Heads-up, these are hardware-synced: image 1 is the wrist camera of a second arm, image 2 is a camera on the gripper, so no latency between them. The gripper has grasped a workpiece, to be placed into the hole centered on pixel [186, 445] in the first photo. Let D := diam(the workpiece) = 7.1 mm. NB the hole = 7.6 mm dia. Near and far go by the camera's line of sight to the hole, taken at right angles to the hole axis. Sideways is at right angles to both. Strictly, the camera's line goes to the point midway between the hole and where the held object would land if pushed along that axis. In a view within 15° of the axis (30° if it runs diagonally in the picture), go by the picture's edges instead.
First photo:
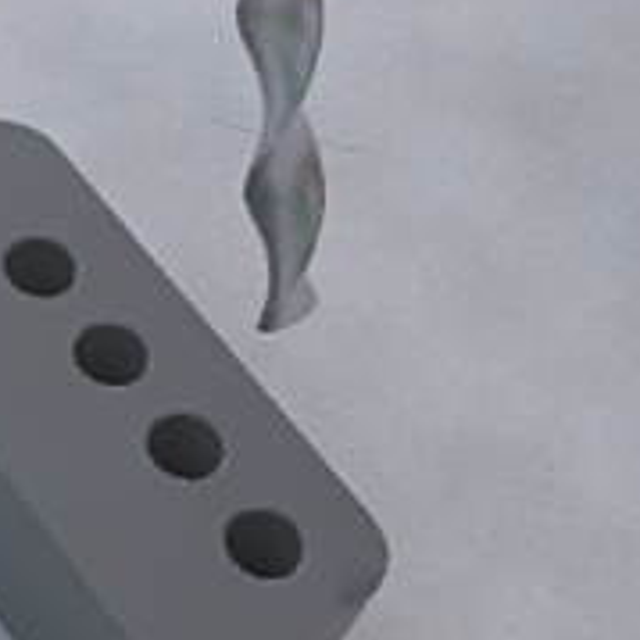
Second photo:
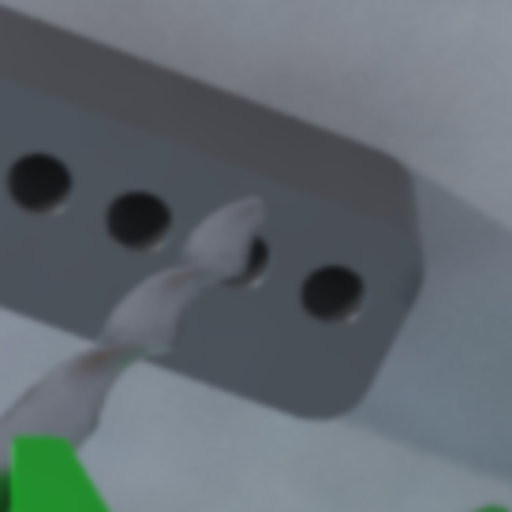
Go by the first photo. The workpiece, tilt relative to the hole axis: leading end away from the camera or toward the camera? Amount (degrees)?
toward, 5°
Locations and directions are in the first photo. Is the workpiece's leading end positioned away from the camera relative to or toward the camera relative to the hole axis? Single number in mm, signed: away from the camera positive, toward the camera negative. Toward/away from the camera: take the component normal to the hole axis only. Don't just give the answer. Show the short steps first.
The first photo: leading end at (287,313), hole at (186,445)
The second photo: leading end at (247,223), hole at (237,259)
Let g be the gap along the axis, d the offset away from the first photo's camera, and s the offset to the right in the first photo
s ≈ 3.4 mm
In the first photo it looks 14.9 mm out along the axis: 0.61 g + 0.79 d - 0.01 s = 14.9
In the second photo it looks -4.0 mm out along the axis: 0.46 g - 0.86 d - 0.22 s = -4.0
Solving: g = 11.6 mm, d = 10.0 mm
Final answer: 10.0
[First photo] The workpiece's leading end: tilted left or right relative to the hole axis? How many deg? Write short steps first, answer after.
Leading end at (287,313)
20 mm back along its center line: (282,133)
If it were straight, that would be at (357,166)
The difference has a component of 82.1 px left
At about 11.89 px/mm, that's 82.1 / 11.89 = 6.9 mm
Its rear end leans asin(6.9 / 20) = 20° that way, so its leading end points right
Final answer: right, 20°
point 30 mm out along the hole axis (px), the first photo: (277,242)
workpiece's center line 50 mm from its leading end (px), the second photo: (28,444)
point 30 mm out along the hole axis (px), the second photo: (226,393)
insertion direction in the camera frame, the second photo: [0.17, -0.40, 0.90]
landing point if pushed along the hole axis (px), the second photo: (250,178)
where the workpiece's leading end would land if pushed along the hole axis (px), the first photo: (252,386)
